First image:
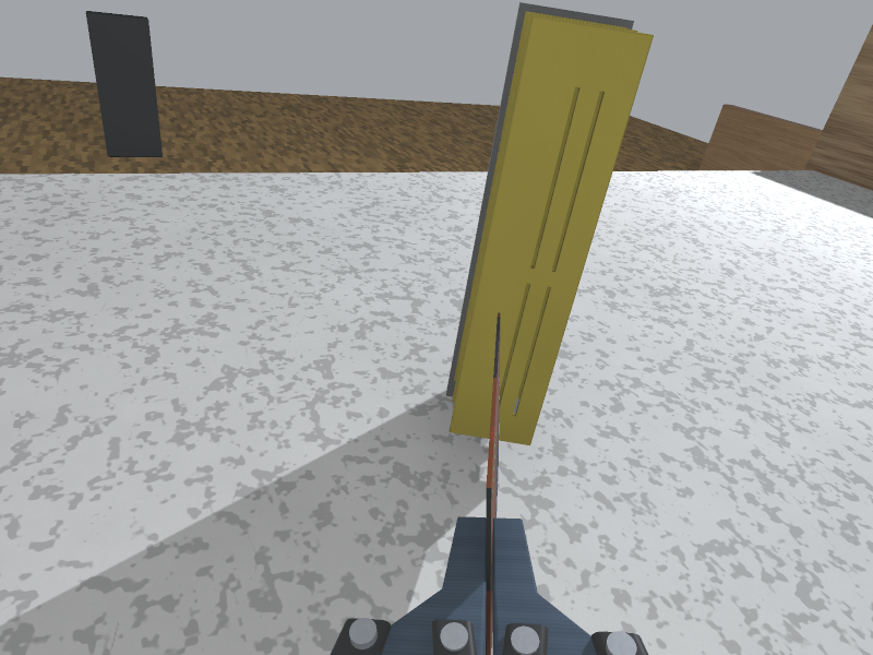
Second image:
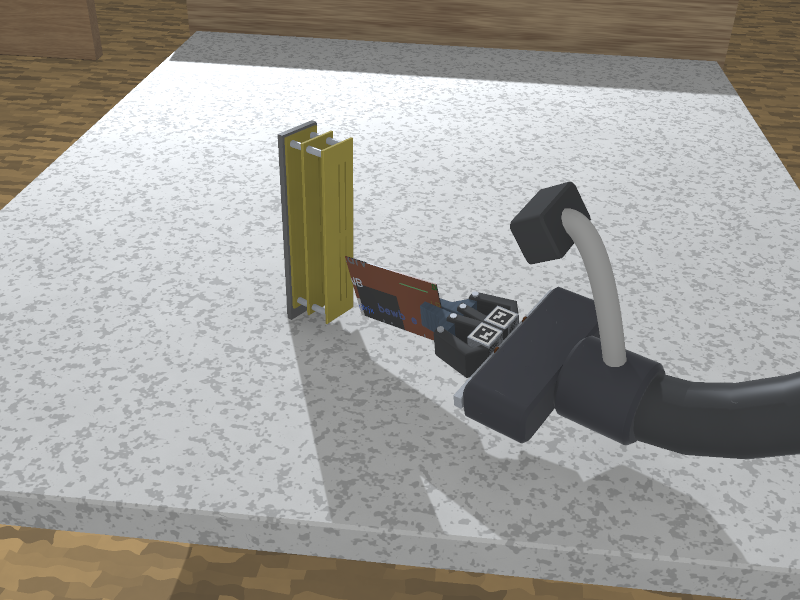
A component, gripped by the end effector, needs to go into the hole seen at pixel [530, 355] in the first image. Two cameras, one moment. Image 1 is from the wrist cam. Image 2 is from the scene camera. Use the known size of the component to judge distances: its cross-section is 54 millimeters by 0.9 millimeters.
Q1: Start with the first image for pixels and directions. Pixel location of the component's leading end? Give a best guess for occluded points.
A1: (498, 389)

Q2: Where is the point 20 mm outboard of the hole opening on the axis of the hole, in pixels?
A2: (534, 390)

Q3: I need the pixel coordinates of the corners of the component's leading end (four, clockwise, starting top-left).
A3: (497, 316), (500, 316), (498, 455), (496, 455)

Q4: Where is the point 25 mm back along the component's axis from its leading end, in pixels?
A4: (496, 431)

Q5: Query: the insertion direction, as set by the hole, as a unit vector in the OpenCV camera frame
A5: [0.09, -0.50, 0.86]

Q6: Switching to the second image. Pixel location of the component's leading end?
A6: (353, 285)

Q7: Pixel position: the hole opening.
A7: (346, 267)

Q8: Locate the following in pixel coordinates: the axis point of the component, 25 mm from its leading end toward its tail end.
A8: (378, 294)

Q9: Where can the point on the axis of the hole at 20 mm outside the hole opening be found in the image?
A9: (366, 276)

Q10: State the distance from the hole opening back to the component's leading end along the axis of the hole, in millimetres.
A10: 16

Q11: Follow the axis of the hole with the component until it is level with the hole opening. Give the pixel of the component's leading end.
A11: (337, 278)

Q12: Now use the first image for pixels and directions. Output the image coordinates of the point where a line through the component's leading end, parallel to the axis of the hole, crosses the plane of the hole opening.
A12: (497, 362)

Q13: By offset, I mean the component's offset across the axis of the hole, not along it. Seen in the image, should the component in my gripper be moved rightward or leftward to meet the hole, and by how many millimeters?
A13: Rightward, 11 mm

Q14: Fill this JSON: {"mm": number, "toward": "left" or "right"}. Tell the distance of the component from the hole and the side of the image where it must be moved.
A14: {"mm": 11, "toward": "right"}

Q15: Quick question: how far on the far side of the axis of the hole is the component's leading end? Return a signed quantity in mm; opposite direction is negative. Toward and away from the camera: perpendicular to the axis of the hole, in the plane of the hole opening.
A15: 2

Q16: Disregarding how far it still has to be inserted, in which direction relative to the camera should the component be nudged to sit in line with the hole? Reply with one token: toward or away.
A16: toward

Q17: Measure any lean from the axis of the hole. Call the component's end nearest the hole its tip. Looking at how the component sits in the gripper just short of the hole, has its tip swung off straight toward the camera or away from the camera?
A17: Its tip has swung 8° away from the camera.

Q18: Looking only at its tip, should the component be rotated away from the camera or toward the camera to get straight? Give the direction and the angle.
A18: Toward the camera, 8°

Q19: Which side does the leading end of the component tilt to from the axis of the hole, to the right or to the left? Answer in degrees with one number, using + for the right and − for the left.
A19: 1

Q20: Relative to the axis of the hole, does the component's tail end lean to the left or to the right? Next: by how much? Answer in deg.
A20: 1 degree left

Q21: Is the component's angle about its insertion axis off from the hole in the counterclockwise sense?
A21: Yes.

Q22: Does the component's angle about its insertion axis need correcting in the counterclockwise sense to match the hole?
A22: No.
